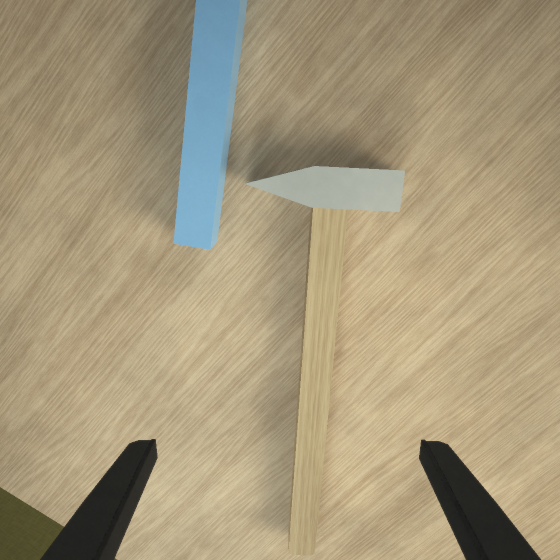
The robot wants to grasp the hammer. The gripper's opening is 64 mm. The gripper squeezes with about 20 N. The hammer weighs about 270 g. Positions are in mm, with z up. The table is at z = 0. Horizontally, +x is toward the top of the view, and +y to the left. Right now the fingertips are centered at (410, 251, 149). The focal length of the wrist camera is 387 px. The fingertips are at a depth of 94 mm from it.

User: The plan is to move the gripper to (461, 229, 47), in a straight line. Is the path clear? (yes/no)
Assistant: yes

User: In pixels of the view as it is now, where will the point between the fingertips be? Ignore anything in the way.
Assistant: (333, 200)

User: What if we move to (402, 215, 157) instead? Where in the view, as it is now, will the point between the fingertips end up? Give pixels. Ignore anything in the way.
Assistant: (445, 500)

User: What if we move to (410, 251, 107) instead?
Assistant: (286, 364)

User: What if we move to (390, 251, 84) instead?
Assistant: (285, 380)

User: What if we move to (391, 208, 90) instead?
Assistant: (392, 385)
